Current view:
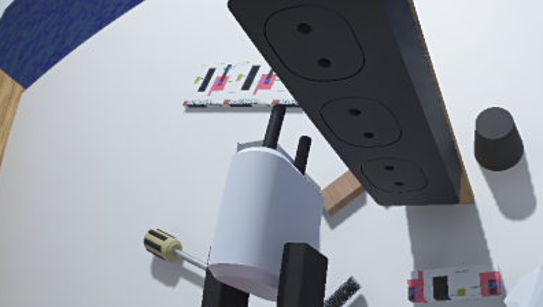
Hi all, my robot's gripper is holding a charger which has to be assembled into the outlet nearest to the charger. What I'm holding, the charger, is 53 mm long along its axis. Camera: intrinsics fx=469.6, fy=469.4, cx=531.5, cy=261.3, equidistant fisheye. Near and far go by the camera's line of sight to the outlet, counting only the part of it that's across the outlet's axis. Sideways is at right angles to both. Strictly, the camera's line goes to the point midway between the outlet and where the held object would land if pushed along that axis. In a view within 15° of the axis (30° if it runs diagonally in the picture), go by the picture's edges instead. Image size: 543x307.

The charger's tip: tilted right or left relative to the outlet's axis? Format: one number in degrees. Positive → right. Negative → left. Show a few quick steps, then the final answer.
Tip at (293, 122)
50 mm back along its center line: (263, 279)
If it were straight, that would be at (263, 279)
The difference has a component of 0.0 px right
At about 3.44 px/mm, that's 0.0 / 3.44 = 0.0 mm
Its rear end leans asin(0.0 / 50) = 0° that way
So: 0

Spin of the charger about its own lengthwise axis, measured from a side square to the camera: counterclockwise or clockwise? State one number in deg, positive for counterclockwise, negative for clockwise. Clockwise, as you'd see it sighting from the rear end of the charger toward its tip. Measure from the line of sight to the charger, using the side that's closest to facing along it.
34

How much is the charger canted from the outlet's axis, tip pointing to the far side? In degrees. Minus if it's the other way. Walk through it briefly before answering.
Tip at (293, 122)
50 mm back along its center line: (263, 279)
If it were straight, that would be at (263, 279)
The difference has a component of 0.0 px to the far side
At about 0.7 px/mm, that's 0.0 / 0.7 = 0.0 mm
Its rear end leans asin(0.0 / 50) = 0° that way
So: 0

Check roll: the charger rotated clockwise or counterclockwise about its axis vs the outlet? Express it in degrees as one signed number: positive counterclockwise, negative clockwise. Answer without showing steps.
0

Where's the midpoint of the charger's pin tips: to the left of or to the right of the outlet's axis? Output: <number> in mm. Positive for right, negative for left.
0.3
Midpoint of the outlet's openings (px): (314, 46)
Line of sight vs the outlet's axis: 51 degrees
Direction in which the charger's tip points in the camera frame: [0.00, -0.96, 0.27]
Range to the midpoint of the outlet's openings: 17.2 cm
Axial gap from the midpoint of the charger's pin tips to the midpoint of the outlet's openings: 31.6 mm
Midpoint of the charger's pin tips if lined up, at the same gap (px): (292, 122)
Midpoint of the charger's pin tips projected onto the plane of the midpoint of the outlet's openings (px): (315, 46)
